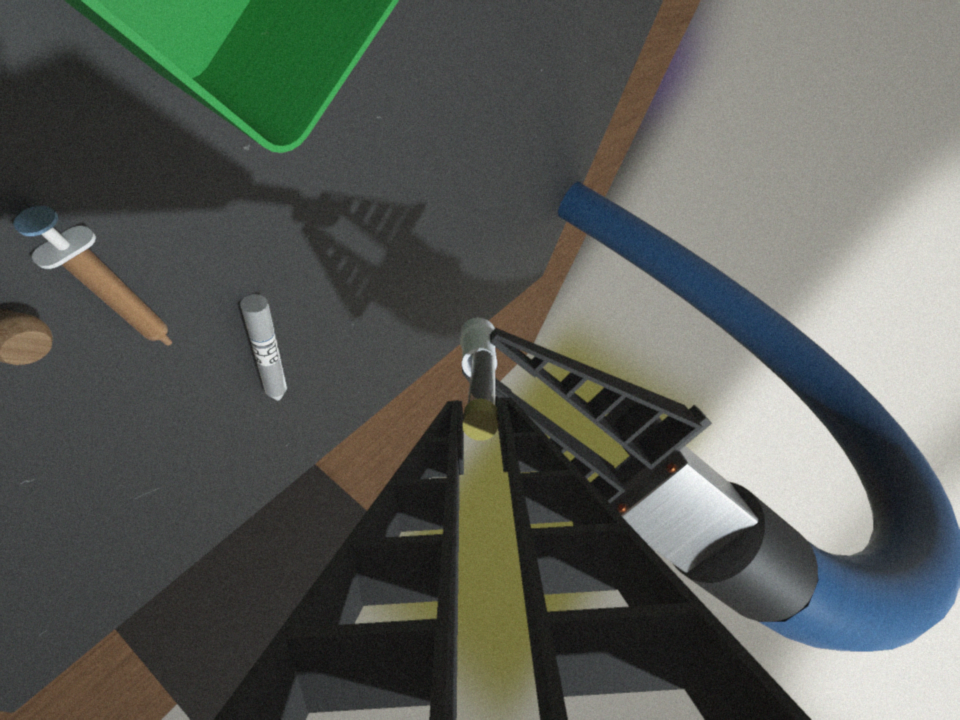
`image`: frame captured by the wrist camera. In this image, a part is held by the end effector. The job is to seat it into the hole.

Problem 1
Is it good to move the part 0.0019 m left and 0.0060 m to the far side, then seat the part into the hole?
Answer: Not yet. Swing the part's tail end 3° right, pivoting on its tip. Then make that move, and slide it straight in.

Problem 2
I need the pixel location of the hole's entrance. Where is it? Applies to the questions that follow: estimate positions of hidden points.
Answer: (479, 363)

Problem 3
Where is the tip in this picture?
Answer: (483, 357)

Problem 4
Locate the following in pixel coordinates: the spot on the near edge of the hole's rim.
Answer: (478, 351)

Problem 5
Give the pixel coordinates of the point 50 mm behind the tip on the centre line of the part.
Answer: (480, 419)

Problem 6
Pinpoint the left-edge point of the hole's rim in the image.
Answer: (466, 364)

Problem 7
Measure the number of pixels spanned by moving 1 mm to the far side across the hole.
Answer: 2.0

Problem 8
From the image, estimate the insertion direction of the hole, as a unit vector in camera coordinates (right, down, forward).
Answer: [-0.03, -0.42, 0.91]

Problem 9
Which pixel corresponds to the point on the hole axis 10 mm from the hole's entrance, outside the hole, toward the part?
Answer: (480, 373)

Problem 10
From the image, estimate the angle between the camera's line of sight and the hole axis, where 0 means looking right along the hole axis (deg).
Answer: 26°

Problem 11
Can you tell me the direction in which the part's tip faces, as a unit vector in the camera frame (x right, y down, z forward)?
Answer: [0.03, -0.42, 0.91]

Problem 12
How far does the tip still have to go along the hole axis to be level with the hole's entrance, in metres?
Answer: 0.0063 m

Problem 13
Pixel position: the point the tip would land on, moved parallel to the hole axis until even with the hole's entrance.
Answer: (483, 351)
